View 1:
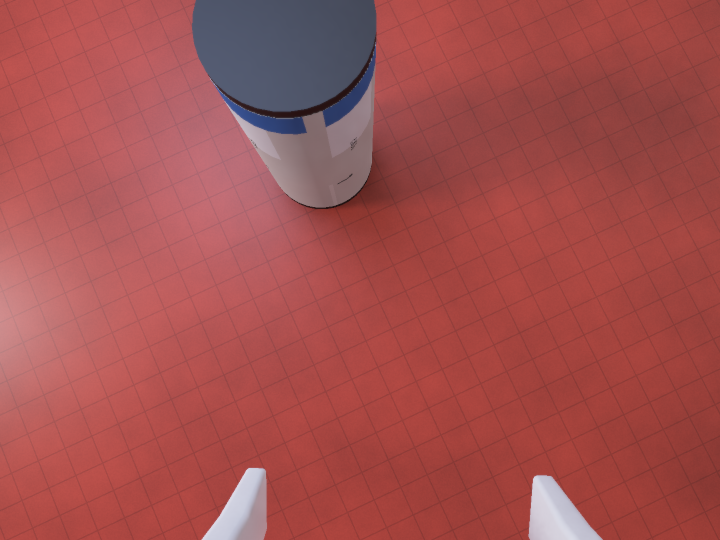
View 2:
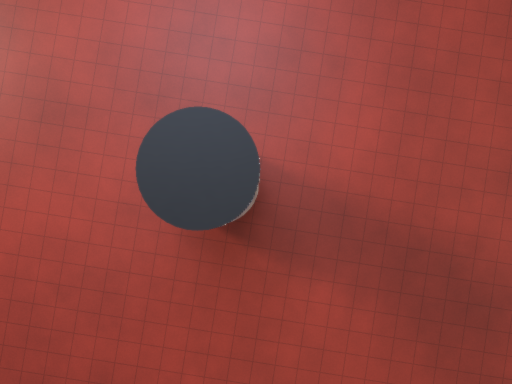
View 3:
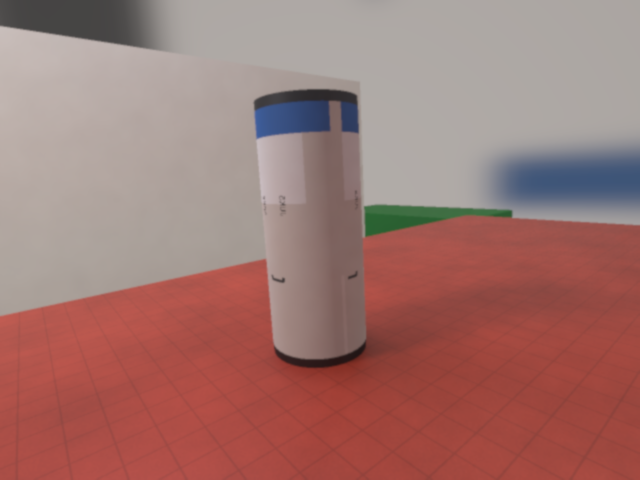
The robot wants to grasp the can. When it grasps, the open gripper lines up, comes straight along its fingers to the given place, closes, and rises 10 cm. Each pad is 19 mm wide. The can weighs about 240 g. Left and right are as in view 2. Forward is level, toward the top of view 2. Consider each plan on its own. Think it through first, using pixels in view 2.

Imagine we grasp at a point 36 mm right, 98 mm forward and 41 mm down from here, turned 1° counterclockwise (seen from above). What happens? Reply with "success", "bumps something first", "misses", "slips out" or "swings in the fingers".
Open fingertips: [124, 199] and [242, 281]
Their height above the table: 86 mm
Way in: clear.
The fingers overlap it by 6 mm from their tips.
They meet a corner or a slope.
That's too steep for friction to hold.
Answer: slips out

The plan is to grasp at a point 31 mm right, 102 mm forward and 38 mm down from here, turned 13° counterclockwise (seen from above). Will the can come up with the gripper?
Open fingertips: [105, 203] and [240, 258]
Their height above the table: 88 mm
Way in: clear.
The fingers overlap it by 12 mm from their tips.
They only catch its edge, so the first finger pushes it aside.
Answer: No

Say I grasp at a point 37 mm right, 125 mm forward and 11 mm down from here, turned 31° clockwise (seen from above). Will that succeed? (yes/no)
Open fingertips: [146, 110] and [209, 256]
Their height above the table: 115 mm
Way in: clear.
The fingers overlap it by 22 mm from their tips.
Width at the pads: 51 mm
Once gripped, the pads press on it about 10° from head-on.
Weight: about 240 g
Center of mass: [210, 177]
The pads can hold that.
Answer: yes

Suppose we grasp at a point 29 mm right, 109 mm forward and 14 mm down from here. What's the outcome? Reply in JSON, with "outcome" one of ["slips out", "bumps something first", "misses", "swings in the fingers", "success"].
Open fingertips: [97, 172] and [225, 263]
Their height above the table: 112 mm
Way in: clear.
The fingers overlap it by 21 mm from their tips.
They meet a corner or a slope.
That's too steep for friction to hold.
Answer: {"outcome": "slips out"}

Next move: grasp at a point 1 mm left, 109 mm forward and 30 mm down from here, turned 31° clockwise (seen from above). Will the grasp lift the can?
Open fingertips: [76, 150] and [134, 287]
Their height above the table: 97 mm
Way in: clear.
Between the pads: nothing. They close 19 mm to the side of it.
Answer: No

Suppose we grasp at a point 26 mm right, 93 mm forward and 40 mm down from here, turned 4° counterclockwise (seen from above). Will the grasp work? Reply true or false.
Open fingertips: [102, 213] and [225, 287]
Their height above the table: 86 mm
Way in: clear.
Between the pads: nothing. They close 8 mm to the side of it.
Answer: false
